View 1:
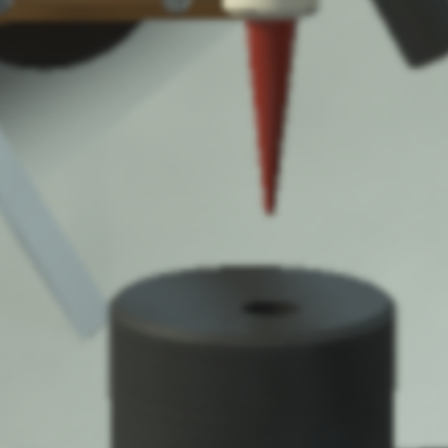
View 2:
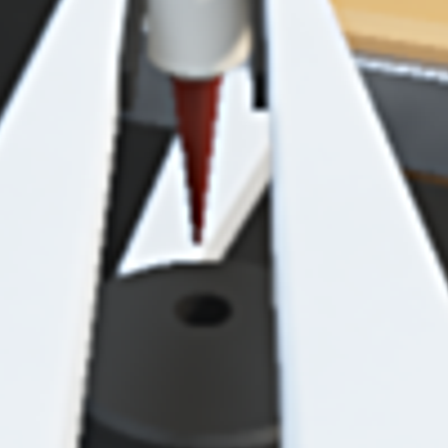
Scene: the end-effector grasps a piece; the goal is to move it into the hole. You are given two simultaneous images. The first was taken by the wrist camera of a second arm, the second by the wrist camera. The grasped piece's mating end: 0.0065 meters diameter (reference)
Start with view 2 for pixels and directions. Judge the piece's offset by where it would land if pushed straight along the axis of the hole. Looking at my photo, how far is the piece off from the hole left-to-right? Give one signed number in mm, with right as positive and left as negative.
-1 mm
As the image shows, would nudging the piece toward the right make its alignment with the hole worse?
No
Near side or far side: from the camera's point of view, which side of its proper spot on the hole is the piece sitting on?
Near side
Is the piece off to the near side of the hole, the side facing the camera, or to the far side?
near
